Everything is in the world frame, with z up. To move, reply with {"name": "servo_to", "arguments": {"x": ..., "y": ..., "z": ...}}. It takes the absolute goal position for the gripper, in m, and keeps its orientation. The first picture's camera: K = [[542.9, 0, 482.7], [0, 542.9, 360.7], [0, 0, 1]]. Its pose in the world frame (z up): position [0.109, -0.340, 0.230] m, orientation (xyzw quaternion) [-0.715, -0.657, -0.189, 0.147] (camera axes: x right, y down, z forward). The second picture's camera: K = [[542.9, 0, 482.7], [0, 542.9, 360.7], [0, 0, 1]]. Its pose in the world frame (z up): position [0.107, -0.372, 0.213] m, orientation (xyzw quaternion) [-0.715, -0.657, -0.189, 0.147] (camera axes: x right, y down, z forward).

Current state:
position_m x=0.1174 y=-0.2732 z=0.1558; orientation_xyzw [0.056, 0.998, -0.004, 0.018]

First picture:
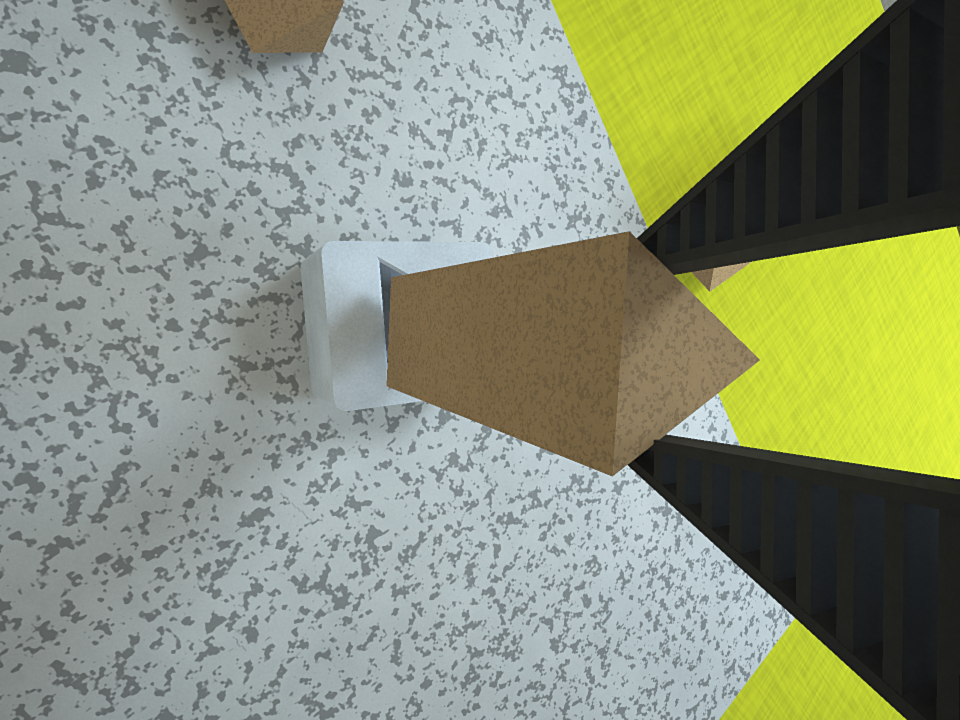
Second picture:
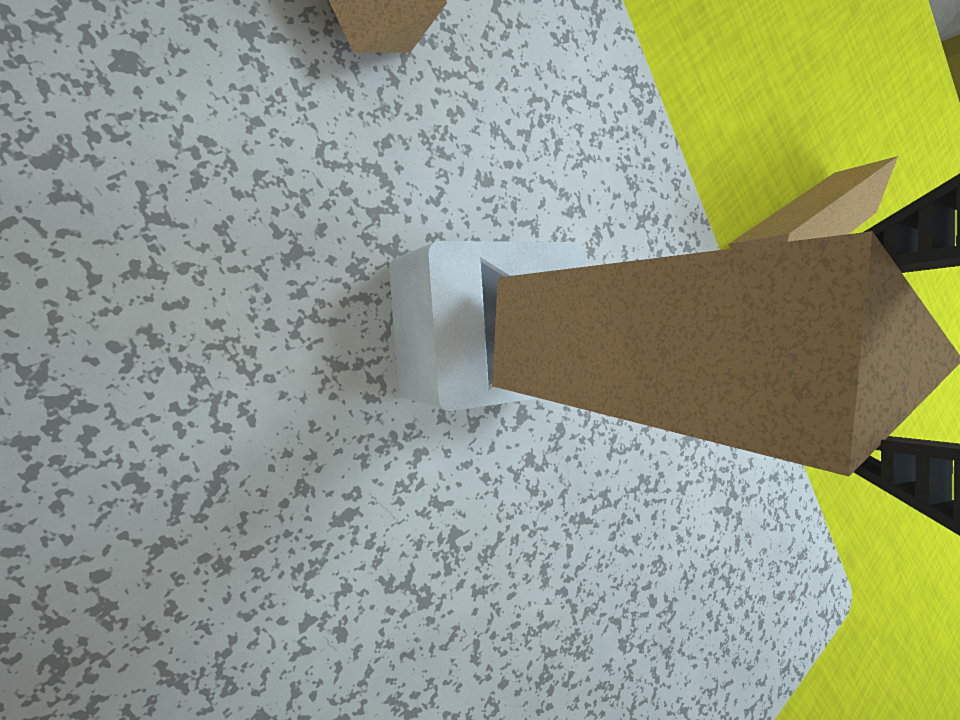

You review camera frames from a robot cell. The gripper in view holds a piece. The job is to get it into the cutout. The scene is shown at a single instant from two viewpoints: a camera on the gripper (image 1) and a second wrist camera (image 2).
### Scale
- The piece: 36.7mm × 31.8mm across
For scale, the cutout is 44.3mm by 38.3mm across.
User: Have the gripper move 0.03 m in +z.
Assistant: {"name": "servo_to", "arguments": {"x": 0.1174, "y": -0.2732, "z": 0.1858}}
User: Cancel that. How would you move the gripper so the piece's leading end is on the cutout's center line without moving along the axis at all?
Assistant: {"name": "servo_to", "arguments": {"x": 0.1134, "y": -0.2690, "z": 0.1558}}
